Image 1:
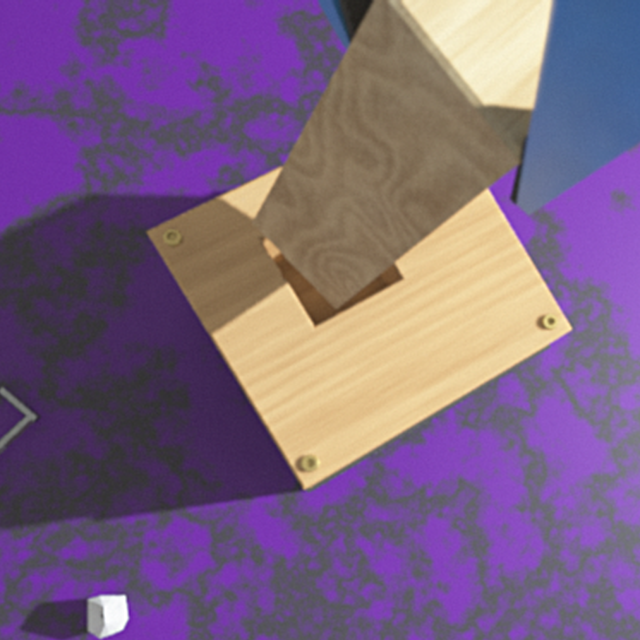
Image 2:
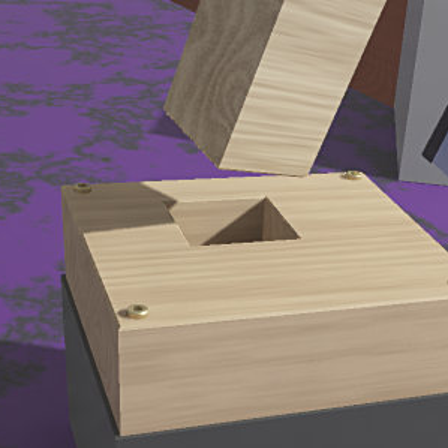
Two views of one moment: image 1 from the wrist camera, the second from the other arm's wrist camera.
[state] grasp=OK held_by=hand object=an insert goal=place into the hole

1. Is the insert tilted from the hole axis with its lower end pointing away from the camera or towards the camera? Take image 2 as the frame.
away
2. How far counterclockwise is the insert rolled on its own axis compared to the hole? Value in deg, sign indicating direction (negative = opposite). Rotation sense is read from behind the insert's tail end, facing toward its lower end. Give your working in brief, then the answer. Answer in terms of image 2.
Across its lower end, its midline runs from [191, 140] to [274, 150]
Matched to the hole, that would run from [186, 133] to [280, 158]
So it's rolled about 17° counterclockwise
Answer: +17
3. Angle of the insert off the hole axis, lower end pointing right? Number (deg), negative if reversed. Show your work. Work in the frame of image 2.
Lower end at [234, 145]
30 mm back along its center line: [276, 40]
If it were straight, that would be at [239, 29]
The difference has a component of 37.2 px right
At about 3.97 px/mm, that's 37.2 / 3.97 = 9.4 mm
Its tail end leans asin(9.4 / 30) = 18° that way, so its lower end points left
Answer: -18
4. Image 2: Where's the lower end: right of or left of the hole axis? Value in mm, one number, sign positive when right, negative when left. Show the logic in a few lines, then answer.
Lower end at [234, 145], hole at [230, 219]
Gap along the axis ≈ 21.2 mm
Pushed straight in, it lands at [231, 219]
Its miss has a component of 1.0 px right
Scale that way ≈ 3.57 px/mm
Offset = 1.0 / 3.57 = 0.3 mm
Answer: +0.3
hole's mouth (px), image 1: [332, 258]
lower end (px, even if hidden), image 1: [331, 233]
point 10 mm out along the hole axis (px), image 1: [331, 247]
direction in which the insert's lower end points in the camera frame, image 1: [-0.48, 0.11, 0.87]
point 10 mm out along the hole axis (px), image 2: [231, 185]
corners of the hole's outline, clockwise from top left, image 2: [164, 201], [265, 196], [299, 238], [190, 245]
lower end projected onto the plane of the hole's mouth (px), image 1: [333, 258]
